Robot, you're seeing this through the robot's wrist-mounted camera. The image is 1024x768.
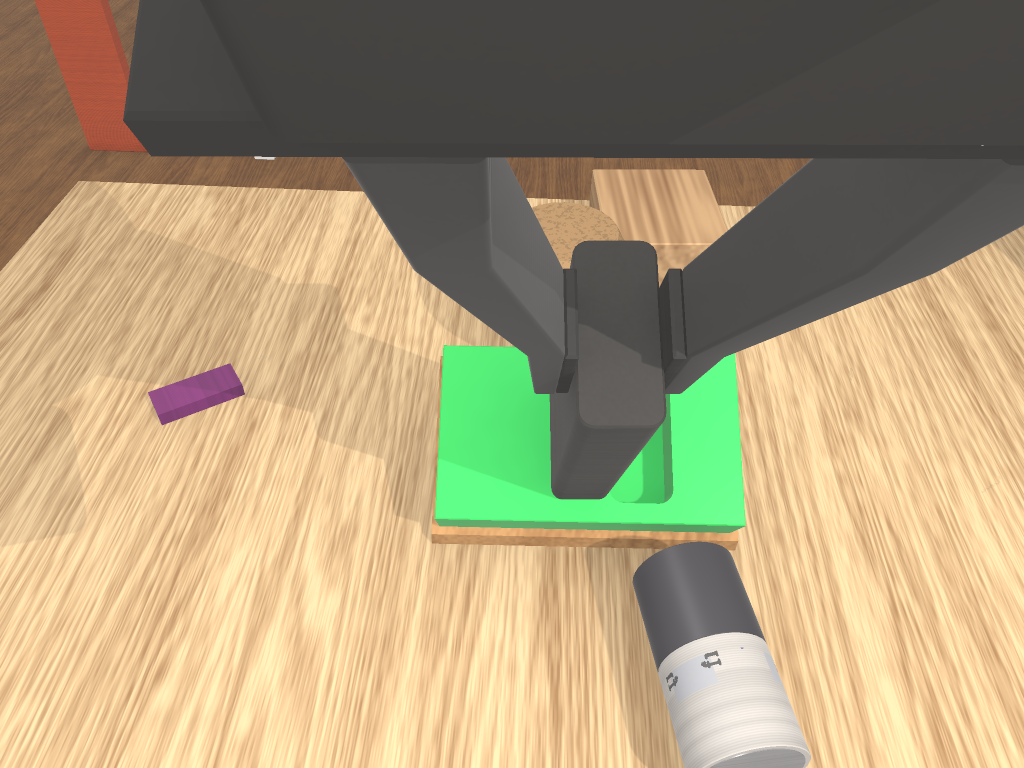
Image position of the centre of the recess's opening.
(639, 435)

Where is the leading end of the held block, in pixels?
(578, 435)

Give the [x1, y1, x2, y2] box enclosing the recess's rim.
[607, 370, 673, 504]

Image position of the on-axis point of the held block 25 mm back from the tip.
(587, 411)

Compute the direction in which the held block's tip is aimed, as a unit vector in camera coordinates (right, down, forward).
[-0.01, 0.29, 0.96]

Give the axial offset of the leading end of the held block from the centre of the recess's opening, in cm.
0.12

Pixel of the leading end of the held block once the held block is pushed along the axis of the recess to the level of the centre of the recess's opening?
(578, 436)

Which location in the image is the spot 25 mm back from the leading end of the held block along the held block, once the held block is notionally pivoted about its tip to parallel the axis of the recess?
(587, 410)

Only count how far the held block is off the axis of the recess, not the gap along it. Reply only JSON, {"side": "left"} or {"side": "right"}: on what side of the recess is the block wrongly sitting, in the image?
{"side": "left"}

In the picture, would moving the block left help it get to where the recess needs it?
No

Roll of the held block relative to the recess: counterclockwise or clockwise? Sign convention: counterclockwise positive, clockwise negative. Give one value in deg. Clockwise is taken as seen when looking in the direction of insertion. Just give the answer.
1
